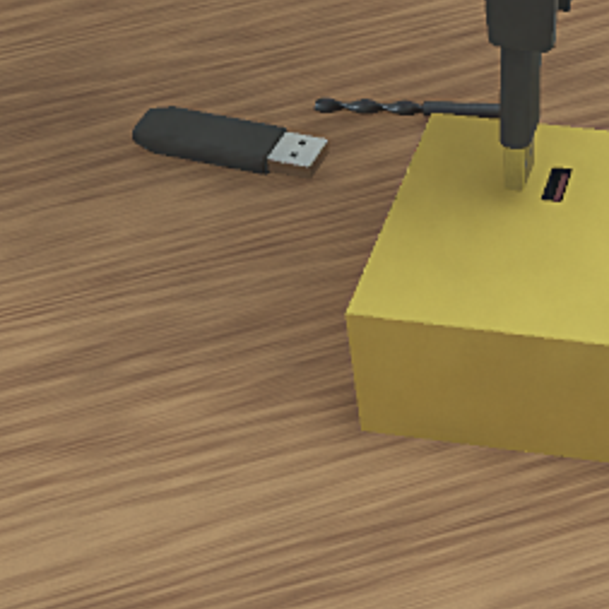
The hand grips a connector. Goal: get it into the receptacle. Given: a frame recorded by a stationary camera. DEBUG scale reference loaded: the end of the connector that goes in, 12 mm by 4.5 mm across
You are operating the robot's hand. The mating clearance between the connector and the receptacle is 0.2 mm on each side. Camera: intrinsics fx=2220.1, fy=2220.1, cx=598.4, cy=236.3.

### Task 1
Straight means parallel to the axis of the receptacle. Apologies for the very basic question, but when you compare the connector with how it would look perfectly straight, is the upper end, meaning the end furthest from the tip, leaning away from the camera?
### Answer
Yes
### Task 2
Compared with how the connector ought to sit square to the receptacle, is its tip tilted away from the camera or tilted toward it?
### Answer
Toward it
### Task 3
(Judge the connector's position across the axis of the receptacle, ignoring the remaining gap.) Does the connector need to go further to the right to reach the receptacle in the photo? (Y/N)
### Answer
Y
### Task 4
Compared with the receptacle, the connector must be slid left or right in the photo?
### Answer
Right
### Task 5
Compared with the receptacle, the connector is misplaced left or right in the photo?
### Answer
Left
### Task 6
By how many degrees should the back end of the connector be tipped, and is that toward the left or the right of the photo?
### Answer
4°, toward the left.
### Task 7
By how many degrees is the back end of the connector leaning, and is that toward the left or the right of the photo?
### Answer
4°, toward the right.
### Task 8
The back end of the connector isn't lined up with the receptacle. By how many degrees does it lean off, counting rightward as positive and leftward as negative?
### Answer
+4°
